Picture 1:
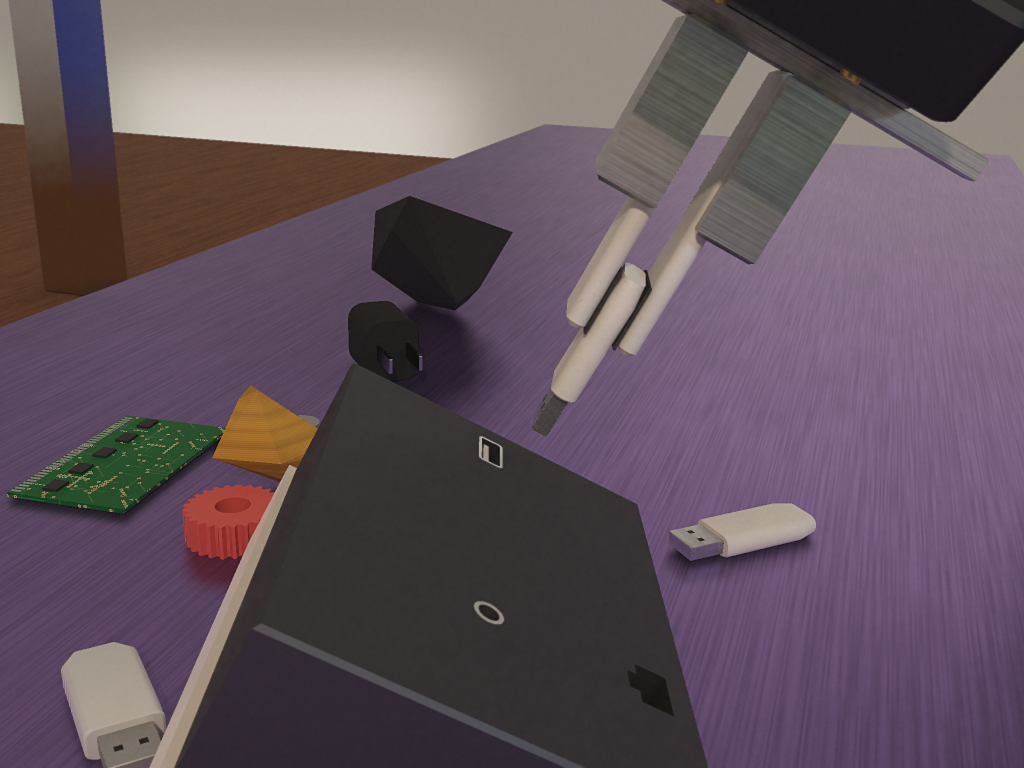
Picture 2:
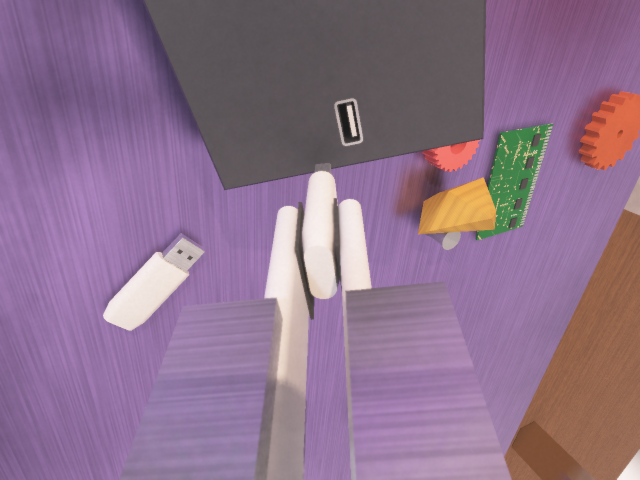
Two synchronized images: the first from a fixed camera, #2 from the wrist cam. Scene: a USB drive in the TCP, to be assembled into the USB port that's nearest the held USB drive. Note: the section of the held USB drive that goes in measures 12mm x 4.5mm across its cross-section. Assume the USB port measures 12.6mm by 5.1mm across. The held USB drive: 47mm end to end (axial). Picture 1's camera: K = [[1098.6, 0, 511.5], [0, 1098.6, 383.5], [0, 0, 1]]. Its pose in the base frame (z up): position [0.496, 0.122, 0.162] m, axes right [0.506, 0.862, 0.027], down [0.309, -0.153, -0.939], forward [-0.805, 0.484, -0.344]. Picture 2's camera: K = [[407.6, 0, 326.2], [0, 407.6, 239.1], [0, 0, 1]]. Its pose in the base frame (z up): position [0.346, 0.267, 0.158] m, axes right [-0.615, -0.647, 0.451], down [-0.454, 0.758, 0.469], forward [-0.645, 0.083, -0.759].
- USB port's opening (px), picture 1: (490, 452)
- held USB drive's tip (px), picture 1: (540, 423)
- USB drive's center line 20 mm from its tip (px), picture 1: (579, 361)
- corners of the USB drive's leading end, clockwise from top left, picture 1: (535, 409), (550, 417), (546, 437), (531, 429)
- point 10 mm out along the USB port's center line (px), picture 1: (510, 419)
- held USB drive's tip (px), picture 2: (325, 181)
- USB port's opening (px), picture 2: (349, 123)
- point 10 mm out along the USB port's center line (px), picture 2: (350, 136)
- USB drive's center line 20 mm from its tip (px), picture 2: (323, 212)
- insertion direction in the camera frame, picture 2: [-0.01, -0.62, 0.79]
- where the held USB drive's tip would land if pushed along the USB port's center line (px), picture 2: (325, 169)
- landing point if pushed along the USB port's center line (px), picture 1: (525, 448)
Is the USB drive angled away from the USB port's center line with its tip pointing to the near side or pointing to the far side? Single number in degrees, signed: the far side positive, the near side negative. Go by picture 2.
+6.0
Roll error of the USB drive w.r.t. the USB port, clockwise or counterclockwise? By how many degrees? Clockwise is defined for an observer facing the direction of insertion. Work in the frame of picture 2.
5.1° clockwise
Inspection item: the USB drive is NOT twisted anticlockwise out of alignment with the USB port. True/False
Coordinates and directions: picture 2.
True
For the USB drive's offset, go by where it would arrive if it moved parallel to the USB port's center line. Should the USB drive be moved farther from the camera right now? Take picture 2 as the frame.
No
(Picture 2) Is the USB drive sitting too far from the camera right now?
Yes
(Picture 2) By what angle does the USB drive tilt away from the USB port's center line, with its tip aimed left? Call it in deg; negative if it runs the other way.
-0.8
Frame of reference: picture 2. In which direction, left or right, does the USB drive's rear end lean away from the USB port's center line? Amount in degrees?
0.8° left
